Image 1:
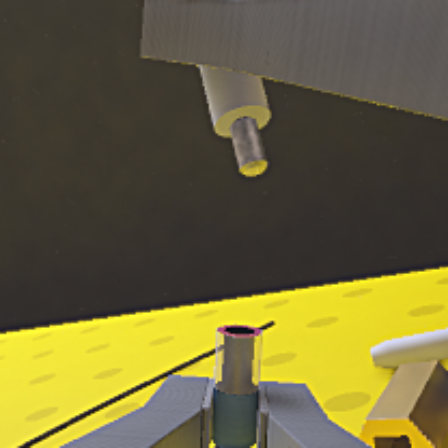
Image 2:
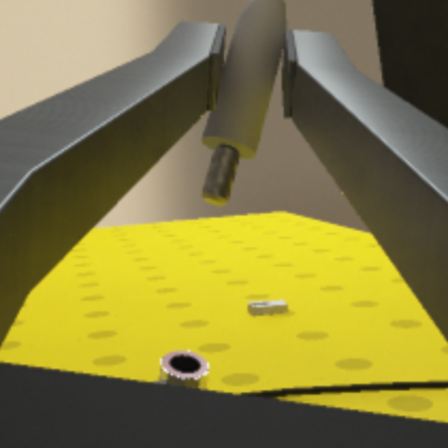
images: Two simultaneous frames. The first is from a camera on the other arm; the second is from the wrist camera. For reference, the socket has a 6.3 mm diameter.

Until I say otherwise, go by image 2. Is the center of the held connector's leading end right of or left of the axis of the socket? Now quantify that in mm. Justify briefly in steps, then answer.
Leading end at (213, 202), socket at (185, 364)
Gap along the axis ≈ 31.8 mm
Pushed straight in, it lands at (194, 365)
Its miss has a component of 9.6 px right
Scale that way ≈ 5.18 px/mm
Offset = 9.6 / 5.18 = 1.9 mm
Answer: right, 1.9 mm

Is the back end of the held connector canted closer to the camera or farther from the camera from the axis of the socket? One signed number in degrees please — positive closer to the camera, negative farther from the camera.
-31
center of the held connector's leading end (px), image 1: (254, 171)
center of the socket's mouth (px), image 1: (239, 330)
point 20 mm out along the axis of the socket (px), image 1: (245, 232)
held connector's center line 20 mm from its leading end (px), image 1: (232, 83)
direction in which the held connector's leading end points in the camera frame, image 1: [0.19, 0.94, -0.28]
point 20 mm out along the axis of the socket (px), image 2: (196, 261)
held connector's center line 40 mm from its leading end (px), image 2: (263, 23)
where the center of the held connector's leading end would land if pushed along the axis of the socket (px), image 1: (245, 329)

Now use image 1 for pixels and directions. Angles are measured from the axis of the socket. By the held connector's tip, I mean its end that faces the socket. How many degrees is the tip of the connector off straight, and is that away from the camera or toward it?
29°, toward the camera

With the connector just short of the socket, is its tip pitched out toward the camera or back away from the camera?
Out toward the camera
